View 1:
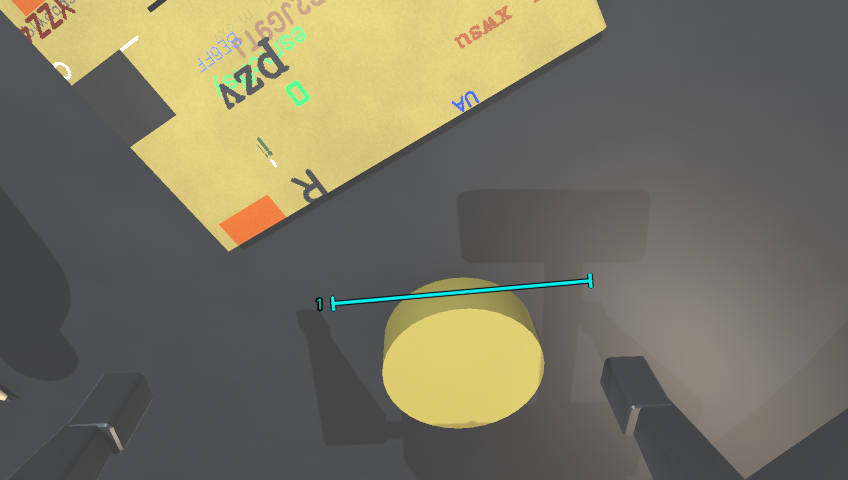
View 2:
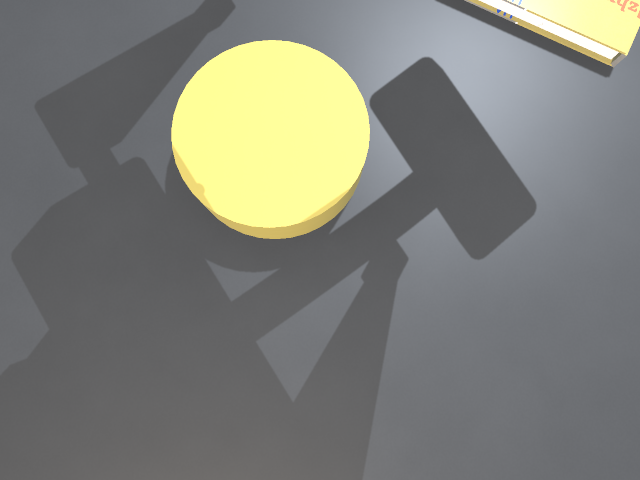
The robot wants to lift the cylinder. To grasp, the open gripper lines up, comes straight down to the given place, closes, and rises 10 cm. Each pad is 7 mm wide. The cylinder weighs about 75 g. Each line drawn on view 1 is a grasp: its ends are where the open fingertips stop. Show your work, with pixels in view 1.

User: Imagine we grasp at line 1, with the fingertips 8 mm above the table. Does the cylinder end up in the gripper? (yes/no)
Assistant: Open fingertips: (333, 303) and (590, 280)
Way in: clear.
The fingers overlap it by 14 mm from their tips.
They meet a corner or a slope.
That's too steep for friction to hold.
Answer: no
